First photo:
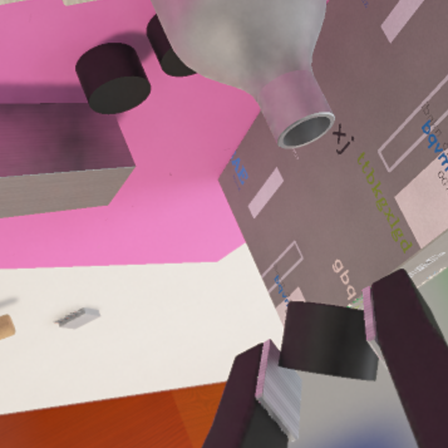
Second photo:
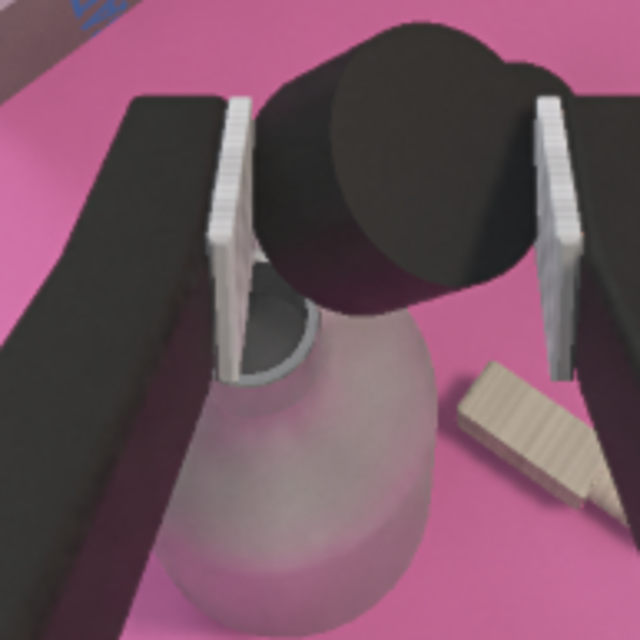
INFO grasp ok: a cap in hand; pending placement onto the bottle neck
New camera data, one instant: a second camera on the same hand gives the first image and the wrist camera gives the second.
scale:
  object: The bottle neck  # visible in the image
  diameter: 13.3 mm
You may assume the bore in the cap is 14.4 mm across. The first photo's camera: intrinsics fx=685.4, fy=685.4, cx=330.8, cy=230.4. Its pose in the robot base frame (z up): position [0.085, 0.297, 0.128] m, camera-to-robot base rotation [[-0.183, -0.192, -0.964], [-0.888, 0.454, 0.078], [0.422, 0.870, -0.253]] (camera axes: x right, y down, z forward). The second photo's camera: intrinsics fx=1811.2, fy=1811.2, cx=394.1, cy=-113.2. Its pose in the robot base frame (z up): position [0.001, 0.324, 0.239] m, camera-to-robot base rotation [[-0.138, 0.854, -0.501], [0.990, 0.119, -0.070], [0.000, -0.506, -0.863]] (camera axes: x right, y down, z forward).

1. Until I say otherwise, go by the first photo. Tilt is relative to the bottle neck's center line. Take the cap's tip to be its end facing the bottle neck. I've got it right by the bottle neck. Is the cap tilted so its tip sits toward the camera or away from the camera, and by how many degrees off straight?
Tip toward the camera, 3.0°
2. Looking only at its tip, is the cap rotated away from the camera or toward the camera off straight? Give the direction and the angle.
Toward the camera, 3.0°
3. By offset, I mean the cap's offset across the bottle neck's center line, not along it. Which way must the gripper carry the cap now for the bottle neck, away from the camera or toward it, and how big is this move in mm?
Toward the camera, 1.1 mm.
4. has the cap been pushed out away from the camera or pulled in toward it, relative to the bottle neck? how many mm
pushed out away from the camera, 1.1 mm
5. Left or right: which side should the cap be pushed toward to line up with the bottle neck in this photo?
right
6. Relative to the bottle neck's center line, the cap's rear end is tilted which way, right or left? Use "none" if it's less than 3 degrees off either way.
Left
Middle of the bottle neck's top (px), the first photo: (306, 131)
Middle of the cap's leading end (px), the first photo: (336, 308)
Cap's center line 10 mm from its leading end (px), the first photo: (328, 359)
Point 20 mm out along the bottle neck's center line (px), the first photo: (347, 214)
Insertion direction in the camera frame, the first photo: [-0.42, -0.87, 0.25]
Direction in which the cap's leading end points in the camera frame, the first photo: [0.15, -0.97, 0.17]
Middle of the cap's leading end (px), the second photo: (350, 190)
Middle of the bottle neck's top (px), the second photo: (249, 316)
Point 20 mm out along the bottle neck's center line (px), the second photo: (233, 245)
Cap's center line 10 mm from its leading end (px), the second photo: (423, 159)
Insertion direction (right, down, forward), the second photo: [0.00, 0.51, 0.86]
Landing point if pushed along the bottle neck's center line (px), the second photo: (358, 329)
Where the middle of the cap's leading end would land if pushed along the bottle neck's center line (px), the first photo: (263, 154)
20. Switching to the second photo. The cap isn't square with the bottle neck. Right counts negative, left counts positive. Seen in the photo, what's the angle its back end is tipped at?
-32.1°
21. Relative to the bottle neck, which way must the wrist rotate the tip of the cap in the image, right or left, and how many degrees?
Right, 32.1 degrees
